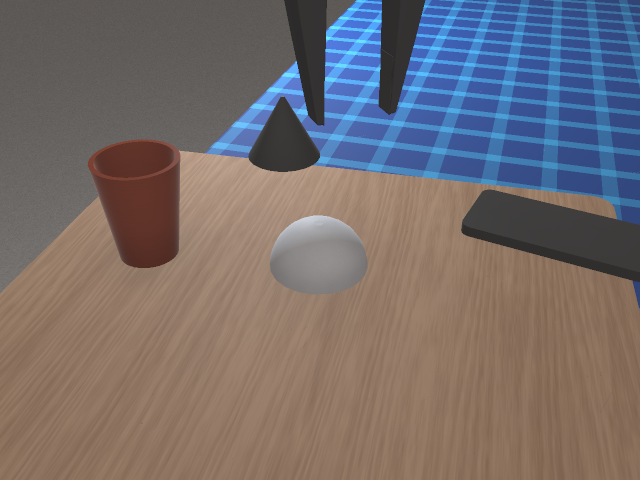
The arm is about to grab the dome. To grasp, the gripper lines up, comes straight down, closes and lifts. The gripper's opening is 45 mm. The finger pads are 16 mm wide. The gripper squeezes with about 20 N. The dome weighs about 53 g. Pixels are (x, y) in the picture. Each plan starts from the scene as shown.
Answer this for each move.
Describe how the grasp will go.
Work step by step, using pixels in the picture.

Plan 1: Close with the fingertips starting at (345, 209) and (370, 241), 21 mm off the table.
Way in: clear.
The fingers overlap it by 2 mm from their tips.
They only catch its edge, so the first finger pushes it aside.
Answer: A finger catches its edge, and pushes it aside.

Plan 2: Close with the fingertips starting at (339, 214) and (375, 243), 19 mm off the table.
Way in: clear.
The fingers overlap it by 5 mm from their tips.
They meet a corner or a slope.
That's too steep for friction to hold.
Answer: It slips out as the fingers close.
